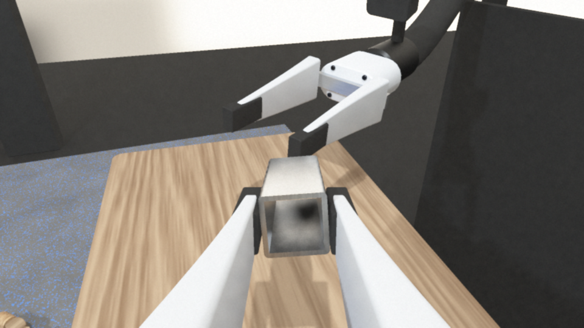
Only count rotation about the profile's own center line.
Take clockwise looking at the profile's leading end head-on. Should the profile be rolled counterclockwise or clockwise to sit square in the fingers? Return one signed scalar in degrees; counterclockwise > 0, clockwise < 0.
4.4

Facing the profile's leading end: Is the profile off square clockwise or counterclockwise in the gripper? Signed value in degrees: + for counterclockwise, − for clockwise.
-4.4

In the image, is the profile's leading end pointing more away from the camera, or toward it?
Away

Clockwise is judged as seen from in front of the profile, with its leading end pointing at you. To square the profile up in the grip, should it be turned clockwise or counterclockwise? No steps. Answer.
Counterclockwise
